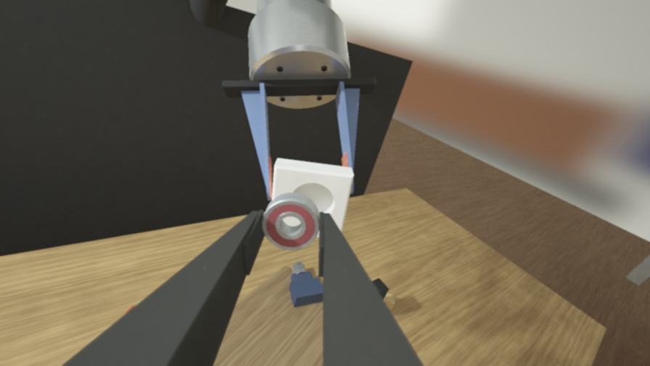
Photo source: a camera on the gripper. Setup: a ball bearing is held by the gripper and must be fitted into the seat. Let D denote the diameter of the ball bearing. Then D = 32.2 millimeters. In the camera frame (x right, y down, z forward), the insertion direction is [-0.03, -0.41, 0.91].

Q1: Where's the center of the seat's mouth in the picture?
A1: (312, 203)

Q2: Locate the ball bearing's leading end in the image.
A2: (292, 217)

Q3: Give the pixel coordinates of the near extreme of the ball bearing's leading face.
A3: (294, 192)

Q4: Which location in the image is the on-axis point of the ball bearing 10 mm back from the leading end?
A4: (290, 225)

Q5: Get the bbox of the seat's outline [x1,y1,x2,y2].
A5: [289, 182, 334, 222]

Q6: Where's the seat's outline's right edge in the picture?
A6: (334, 205)

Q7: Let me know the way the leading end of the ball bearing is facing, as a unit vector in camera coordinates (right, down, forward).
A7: [-0.01, -0.34, 0.94]

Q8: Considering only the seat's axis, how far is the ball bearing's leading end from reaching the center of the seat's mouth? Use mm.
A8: 31.4 mm

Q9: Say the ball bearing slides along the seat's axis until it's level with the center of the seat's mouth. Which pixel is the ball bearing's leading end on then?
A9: (296, 193)

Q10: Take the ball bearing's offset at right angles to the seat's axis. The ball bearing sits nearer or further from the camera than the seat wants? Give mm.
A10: Nearer, 6.6 mm.

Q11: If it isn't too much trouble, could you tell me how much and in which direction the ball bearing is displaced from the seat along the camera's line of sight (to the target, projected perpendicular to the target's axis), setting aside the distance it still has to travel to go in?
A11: 6.6 mm toward the camera

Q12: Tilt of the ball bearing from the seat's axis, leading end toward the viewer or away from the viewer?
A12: Away

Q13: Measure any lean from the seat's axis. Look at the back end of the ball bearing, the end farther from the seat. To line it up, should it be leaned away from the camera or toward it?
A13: Away

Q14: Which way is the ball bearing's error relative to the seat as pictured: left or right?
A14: Left

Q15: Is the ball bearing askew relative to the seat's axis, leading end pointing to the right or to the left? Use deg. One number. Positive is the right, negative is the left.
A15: +1
